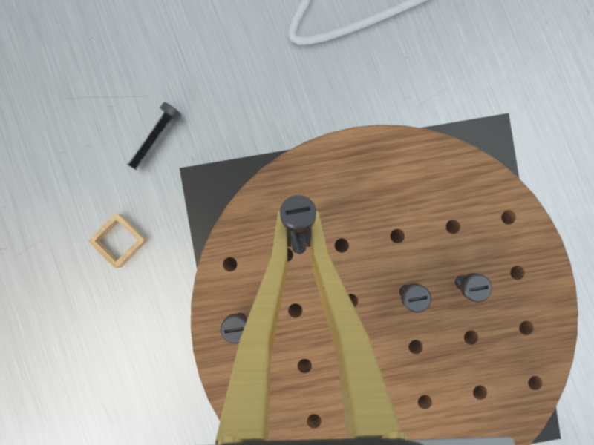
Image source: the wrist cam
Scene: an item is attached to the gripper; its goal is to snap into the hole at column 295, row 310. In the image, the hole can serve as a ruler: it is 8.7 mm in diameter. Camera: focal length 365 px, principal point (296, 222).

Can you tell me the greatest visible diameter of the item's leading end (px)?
14
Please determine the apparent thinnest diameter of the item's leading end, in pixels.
13
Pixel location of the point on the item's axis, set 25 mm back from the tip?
(298, 232)
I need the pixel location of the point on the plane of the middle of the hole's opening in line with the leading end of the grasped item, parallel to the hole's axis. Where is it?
(298, 245)
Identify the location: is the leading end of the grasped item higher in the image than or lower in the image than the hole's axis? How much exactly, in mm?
38.7 mm higher
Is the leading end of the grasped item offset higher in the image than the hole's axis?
Yes
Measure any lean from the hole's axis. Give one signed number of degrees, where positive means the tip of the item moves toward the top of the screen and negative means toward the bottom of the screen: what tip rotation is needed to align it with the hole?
22
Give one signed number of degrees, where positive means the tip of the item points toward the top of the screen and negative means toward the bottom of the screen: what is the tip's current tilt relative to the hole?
-22
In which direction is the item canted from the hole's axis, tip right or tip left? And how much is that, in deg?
1° right
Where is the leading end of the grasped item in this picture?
(299, 247)
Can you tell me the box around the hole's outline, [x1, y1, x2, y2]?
[288, 303, 302, 317]
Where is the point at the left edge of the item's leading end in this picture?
(292, 247)
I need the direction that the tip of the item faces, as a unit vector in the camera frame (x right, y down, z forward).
[0.02, 0.36, 0.93]
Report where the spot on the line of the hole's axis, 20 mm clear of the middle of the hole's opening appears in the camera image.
(295, 319)
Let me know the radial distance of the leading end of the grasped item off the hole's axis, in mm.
38.7
